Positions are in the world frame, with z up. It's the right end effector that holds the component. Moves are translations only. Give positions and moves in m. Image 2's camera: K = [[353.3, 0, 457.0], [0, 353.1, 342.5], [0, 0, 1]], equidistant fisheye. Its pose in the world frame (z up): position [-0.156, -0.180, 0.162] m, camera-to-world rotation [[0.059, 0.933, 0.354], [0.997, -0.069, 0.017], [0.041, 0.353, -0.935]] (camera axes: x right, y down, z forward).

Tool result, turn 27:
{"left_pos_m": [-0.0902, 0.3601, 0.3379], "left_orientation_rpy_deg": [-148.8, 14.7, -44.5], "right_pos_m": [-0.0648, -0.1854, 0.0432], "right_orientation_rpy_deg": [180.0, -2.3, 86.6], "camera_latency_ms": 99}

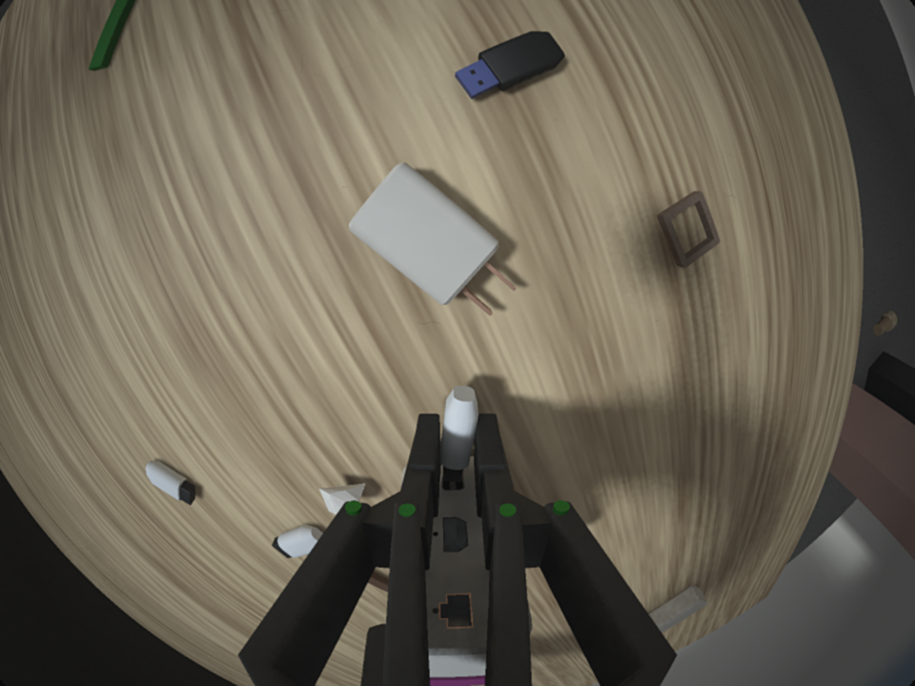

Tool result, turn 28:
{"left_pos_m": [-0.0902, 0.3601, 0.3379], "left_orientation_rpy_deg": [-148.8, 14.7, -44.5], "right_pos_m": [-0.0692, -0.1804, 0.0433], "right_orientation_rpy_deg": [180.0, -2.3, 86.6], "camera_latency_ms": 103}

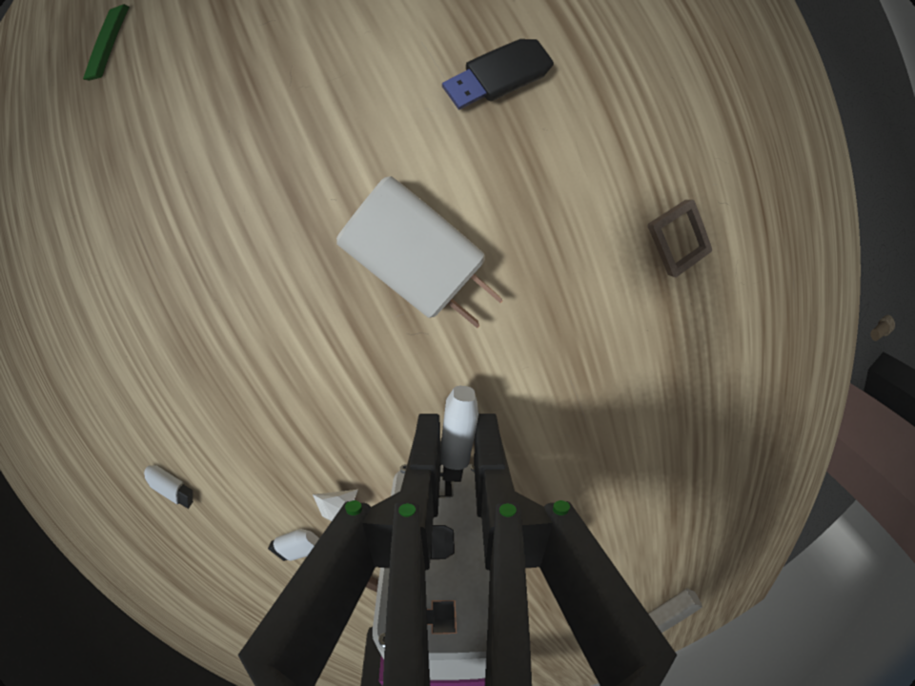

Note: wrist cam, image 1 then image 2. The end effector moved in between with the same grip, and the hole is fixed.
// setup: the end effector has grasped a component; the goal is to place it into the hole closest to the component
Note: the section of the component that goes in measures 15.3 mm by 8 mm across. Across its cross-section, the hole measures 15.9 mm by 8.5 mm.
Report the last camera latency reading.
103 ms
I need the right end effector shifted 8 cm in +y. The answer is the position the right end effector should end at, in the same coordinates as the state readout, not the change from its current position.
[-0.0692, -0.1004, 0.0433]
